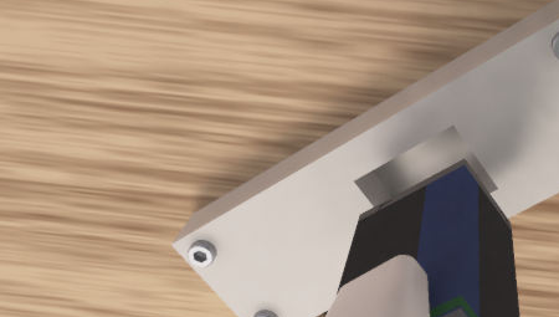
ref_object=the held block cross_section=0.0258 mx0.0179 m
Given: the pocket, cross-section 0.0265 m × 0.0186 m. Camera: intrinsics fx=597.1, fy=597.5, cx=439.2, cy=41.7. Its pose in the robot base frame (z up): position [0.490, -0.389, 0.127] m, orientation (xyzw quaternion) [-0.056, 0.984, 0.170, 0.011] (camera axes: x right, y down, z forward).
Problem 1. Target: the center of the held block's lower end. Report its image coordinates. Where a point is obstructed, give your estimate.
[435, 216]
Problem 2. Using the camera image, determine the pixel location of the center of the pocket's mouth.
[425, 185]
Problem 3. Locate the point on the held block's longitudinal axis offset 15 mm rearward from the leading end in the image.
[430, 266]
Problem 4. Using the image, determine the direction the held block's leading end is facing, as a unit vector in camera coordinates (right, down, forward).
[0.05, -0.34, 0.94]
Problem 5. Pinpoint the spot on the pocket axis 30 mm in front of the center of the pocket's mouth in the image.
[415, 280]
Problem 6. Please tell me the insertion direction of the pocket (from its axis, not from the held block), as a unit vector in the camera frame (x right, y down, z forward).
[0.04, -0.33, 0.94]
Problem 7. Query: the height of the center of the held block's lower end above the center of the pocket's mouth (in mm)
9.5
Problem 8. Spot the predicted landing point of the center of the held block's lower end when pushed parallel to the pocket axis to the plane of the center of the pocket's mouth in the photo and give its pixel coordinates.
[437, 190]
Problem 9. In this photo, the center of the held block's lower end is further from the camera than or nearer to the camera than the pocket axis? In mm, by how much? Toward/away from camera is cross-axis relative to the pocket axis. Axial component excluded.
1.2 mm further
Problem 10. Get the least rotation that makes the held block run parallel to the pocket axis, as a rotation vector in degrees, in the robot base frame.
[1, -1, 0]
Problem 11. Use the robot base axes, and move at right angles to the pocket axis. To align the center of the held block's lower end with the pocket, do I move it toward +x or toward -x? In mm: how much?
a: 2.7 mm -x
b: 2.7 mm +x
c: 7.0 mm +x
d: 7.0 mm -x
b
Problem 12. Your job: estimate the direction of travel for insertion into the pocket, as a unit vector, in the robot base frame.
[0.00, 0.00, -1.00]
